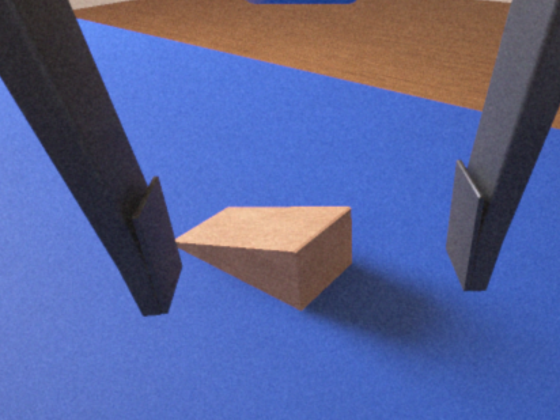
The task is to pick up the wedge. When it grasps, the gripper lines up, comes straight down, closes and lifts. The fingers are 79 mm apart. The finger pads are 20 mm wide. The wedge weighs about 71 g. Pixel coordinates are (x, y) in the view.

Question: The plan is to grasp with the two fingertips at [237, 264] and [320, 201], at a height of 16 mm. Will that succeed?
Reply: Yes.
